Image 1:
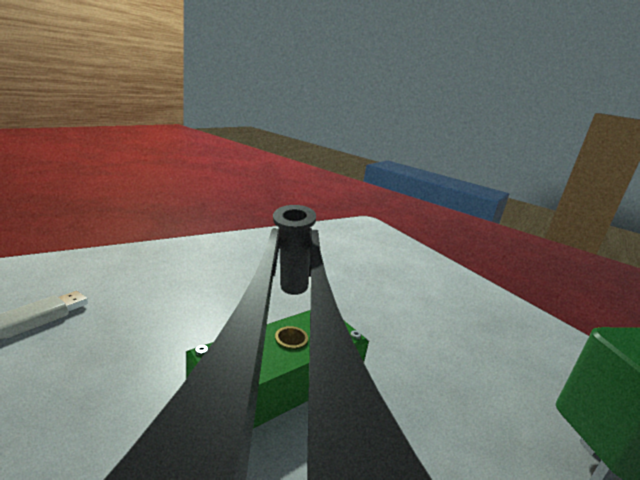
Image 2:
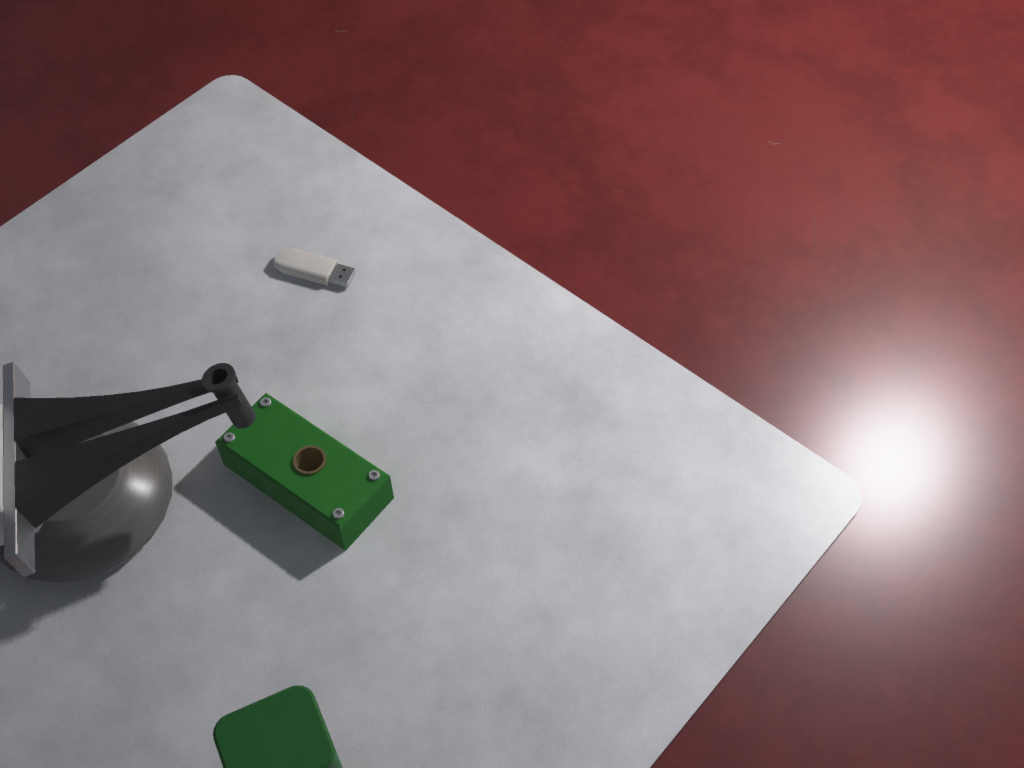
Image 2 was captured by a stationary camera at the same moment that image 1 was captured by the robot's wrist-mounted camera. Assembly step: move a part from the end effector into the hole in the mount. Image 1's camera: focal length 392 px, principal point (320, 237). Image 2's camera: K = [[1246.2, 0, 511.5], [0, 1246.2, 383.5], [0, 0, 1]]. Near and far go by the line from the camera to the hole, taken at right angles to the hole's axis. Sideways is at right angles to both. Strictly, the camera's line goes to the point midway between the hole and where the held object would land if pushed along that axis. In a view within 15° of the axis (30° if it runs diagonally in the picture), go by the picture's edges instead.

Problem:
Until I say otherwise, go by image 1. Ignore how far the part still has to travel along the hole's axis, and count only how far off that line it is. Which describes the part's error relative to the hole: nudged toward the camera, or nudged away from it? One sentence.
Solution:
It's nudged toward the camera.
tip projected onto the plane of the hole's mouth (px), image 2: (260, 466)
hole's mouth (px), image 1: (291, 336)
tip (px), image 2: (244, 418)
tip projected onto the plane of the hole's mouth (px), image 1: (283, 369)
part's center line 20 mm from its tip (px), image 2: (228, 393)
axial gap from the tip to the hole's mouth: 44.0 mm
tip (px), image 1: (294, 285)
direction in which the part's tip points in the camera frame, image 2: [0.20, 0.60, 0.77]
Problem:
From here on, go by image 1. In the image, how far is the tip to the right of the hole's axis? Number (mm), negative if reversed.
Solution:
-1.8
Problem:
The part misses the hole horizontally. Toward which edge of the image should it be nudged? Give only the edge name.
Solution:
right
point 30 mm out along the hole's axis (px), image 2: (300, 427)
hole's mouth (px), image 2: (309, 459)
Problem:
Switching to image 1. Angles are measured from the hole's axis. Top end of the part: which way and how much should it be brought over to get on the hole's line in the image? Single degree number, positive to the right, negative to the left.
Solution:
5.6°
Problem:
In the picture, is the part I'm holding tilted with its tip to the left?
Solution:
No
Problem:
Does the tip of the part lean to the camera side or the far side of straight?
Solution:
It leans to the far side, by 9.5°.
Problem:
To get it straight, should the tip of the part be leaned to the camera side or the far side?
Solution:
Lean it 9.5° to the camera side.
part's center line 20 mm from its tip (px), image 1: (294, 244)
